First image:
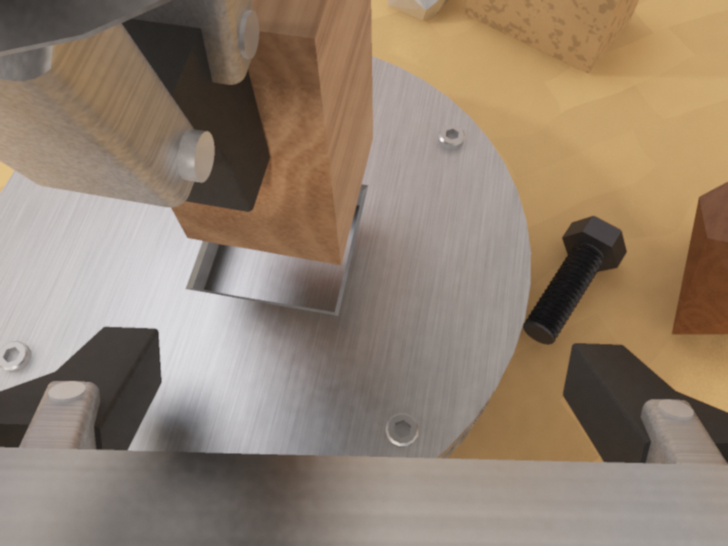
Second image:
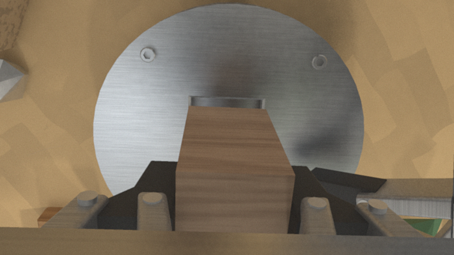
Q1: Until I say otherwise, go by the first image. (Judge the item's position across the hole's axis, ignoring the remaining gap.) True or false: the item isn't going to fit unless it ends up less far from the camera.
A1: False
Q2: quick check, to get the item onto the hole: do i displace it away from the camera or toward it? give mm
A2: away from the camera, 1 mm
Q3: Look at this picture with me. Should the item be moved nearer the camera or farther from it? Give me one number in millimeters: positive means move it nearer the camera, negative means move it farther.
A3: -1 mm
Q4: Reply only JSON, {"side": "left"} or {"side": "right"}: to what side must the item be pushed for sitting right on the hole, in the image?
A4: {"side": "left"}
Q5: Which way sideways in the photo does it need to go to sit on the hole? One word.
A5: left
